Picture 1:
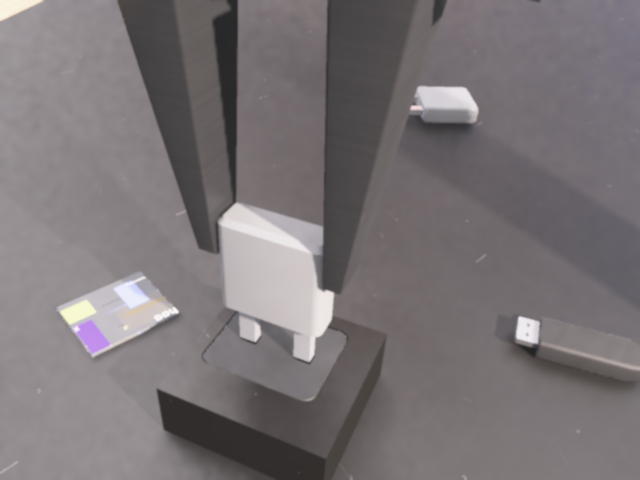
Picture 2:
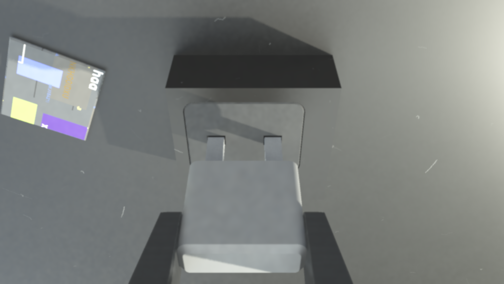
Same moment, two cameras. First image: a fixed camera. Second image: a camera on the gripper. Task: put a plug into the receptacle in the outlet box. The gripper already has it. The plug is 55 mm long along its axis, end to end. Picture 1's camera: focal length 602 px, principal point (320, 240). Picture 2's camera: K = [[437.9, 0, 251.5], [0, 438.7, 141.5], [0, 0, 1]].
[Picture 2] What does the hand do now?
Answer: It's lined up and straight, so slide it straight in.
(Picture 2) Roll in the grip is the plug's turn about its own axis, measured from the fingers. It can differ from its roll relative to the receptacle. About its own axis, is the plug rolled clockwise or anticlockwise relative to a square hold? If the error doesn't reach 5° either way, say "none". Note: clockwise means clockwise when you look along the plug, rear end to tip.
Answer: none
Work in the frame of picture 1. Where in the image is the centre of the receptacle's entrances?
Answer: (276, 346)
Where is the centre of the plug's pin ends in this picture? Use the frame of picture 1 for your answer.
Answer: (276, 346)
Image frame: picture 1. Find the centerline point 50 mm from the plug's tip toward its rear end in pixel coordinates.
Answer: (277, 237)
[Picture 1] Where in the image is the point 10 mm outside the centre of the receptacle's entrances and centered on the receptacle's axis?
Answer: (276, 327)
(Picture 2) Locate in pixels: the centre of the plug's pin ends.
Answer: (244, 140)
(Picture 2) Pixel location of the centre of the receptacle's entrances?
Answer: (244, 140)
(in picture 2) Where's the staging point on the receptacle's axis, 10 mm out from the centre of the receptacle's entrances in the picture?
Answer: (244, 157)
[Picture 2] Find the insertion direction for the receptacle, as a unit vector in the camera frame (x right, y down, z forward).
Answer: [0.00, -0.66, 0.75]
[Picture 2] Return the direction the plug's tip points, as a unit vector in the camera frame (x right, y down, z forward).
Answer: [0.00, -0.66, 0.75]
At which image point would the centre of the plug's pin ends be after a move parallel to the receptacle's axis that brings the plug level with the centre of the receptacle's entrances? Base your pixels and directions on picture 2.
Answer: (244, 140)
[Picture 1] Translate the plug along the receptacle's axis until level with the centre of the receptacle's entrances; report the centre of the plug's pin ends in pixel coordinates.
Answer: (276, 346)
